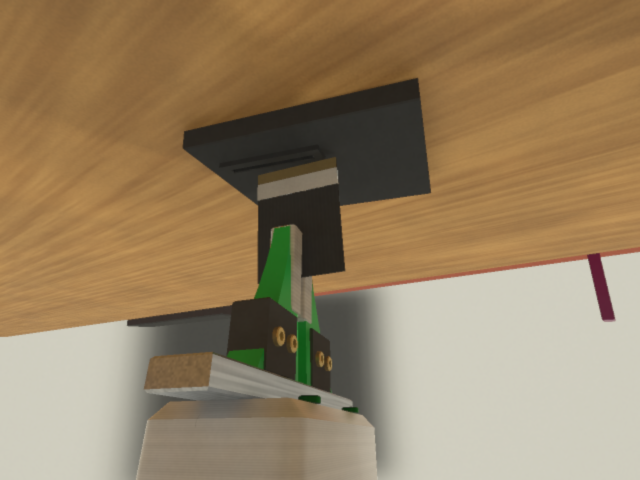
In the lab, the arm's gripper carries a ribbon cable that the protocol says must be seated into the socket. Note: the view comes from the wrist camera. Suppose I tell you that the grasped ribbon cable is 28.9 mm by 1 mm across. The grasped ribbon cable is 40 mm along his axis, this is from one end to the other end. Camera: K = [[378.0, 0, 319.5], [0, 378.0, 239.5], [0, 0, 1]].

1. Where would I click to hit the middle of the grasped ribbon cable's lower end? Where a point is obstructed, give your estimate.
(295,167)
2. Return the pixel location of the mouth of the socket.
(271,164)
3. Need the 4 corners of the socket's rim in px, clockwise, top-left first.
(231,170), (311,155), (313,158), (235,173)
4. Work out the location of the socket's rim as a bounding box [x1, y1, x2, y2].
[231, 155, 313, 173]
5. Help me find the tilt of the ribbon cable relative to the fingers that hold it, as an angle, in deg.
7
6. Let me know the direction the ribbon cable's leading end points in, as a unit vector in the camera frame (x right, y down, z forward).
[-0.05, -0.93, 0.37]
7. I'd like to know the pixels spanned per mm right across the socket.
2.9
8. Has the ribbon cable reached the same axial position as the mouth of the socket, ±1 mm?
Yes
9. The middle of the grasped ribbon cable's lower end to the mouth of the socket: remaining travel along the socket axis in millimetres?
1.0 mm
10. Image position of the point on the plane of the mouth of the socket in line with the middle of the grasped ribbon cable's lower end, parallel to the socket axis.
(295,164)
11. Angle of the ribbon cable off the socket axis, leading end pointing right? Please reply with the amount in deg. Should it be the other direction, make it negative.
-1
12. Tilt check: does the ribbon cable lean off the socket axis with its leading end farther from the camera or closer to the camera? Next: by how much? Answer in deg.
5° farther
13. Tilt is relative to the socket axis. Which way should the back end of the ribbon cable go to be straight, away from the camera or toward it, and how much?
Away from the camera, 5 degrees.
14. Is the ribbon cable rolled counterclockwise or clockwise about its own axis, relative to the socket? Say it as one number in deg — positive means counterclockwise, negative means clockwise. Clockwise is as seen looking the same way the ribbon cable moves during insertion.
0
